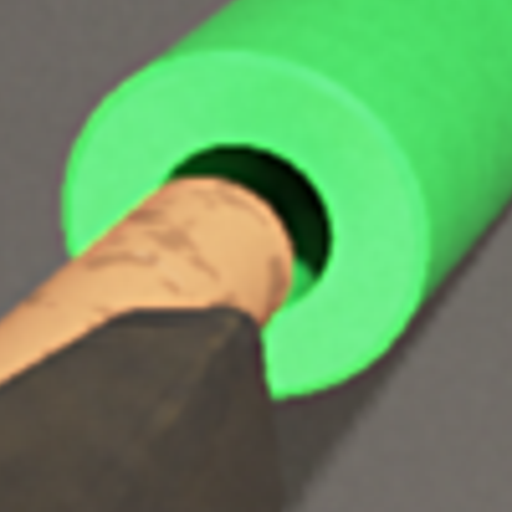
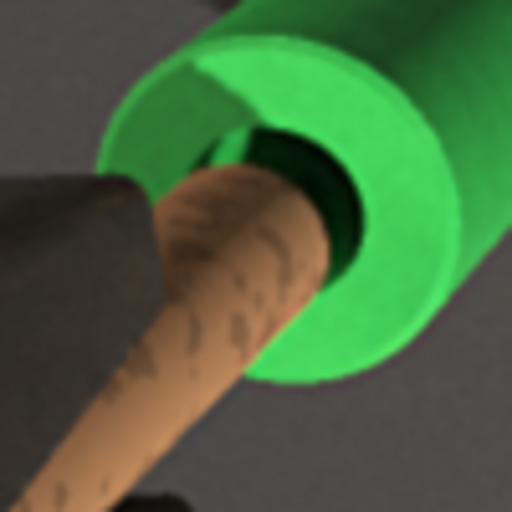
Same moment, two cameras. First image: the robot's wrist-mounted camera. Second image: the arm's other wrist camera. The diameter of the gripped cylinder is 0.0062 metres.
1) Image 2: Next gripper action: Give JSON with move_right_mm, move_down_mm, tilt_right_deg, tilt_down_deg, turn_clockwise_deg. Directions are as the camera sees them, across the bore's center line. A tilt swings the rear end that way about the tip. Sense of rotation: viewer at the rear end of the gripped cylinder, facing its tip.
{"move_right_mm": -0.1, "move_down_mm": 0.0, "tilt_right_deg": 0, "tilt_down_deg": 0, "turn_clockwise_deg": 0}
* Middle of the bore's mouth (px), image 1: x=242, y=229
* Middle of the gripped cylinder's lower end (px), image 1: x=206, y=260
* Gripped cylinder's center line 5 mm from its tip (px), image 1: x=161, y=303
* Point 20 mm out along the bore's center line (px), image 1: x=53, y=409
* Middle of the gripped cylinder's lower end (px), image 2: x=241, y=246
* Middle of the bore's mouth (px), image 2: x=274, y=213
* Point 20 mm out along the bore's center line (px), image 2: x=82, y=392
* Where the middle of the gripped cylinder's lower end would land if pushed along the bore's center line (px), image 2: x=277, y=213
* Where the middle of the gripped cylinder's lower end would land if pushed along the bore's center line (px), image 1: x=242, y=226
